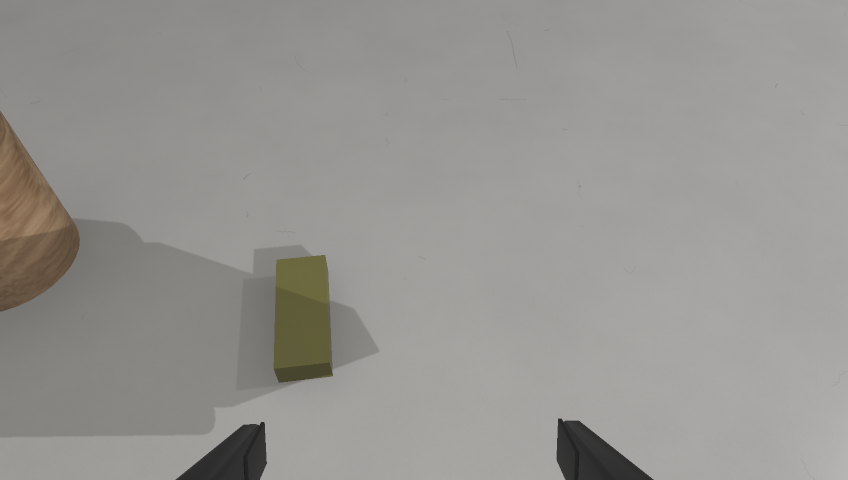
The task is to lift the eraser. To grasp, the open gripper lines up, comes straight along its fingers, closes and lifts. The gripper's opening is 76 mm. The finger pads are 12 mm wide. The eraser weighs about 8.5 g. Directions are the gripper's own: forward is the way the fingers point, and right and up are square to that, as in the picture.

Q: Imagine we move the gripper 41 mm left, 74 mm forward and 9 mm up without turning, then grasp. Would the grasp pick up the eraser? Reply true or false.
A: true
